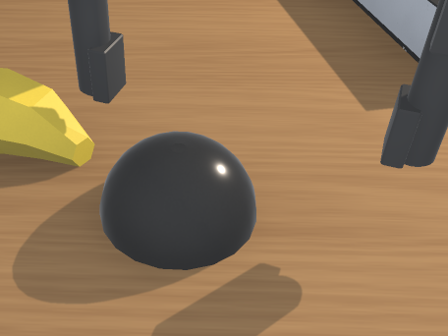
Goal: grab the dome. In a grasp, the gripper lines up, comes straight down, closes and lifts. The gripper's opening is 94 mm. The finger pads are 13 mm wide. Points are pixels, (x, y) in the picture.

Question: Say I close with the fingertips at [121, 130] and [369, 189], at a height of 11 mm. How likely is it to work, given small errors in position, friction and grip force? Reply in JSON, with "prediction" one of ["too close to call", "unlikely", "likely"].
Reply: {"prediction": "unlikely"}
